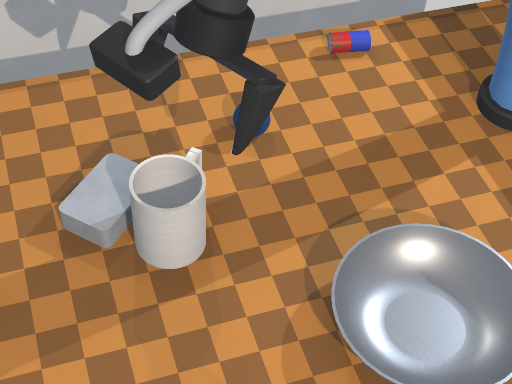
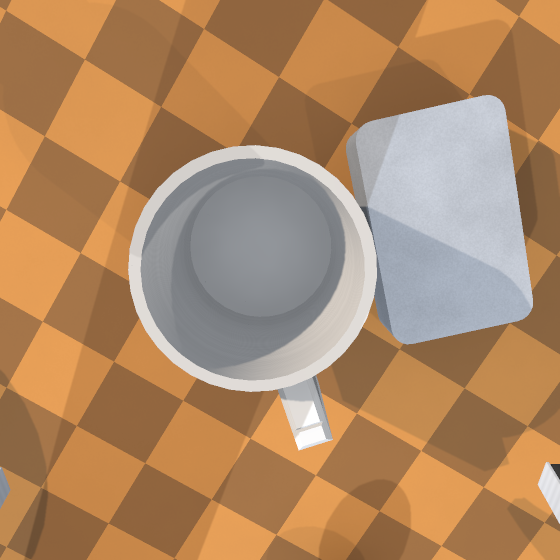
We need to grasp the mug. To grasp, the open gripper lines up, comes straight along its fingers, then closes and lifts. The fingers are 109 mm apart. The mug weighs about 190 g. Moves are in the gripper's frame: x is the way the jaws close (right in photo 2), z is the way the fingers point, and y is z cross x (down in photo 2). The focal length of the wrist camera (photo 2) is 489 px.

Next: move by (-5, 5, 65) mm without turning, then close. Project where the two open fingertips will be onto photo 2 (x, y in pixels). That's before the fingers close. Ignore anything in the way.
(91, 323) and (426, 321)

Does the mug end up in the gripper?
Yes

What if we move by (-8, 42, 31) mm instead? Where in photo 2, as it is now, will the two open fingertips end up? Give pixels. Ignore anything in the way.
(66, 489) and (430, 486)

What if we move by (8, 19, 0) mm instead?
(65, 535) and (555, 530)

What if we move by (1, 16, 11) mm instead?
(52, 486) and (507, 482)

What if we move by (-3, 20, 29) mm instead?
(67, 440) and (462, 437)

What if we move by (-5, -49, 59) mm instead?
(45, 160) and (463, 159)
